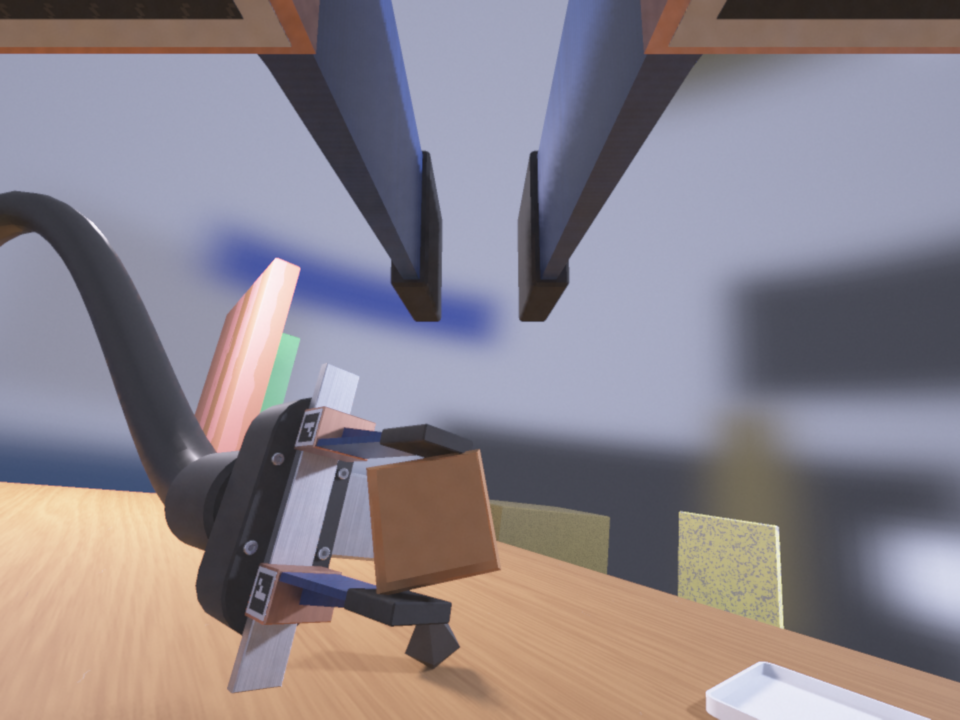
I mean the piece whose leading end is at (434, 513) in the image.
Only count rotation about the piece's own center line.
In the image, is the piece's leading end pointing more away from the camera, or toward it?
toward

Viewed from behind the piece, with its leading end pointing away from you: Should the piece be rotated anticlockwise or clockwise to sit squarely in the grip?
anticlockwise

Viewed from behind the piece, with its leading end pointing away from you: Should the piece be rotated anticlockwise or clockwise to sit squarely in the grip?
anticlockwise
